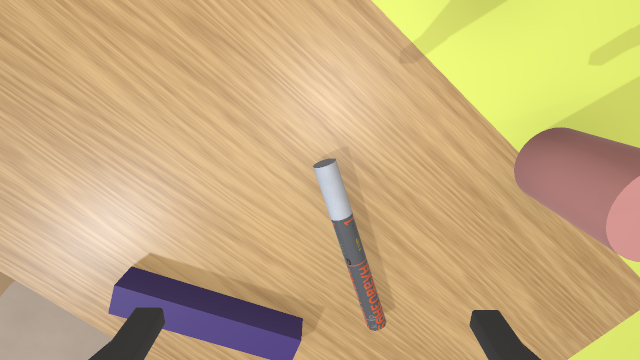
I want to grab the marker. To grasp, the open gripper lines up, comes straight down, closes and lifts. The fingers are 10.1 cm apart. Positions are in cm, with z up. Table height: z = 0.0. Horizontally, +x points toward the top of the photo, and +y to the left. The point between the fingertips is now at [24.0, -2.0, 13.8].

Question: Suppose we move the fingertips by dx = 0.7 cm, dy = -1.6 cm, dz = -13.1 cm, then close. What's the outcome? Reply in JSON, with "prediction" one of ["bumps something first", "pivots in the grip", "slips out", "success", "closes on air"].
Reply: {"prediction": "success"}

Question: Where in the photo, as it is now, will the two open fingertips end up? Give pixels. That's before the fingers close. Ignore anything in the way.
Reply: [267, 172] and [415, 174]

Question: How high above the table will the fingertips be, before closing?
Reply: 0.7 cm
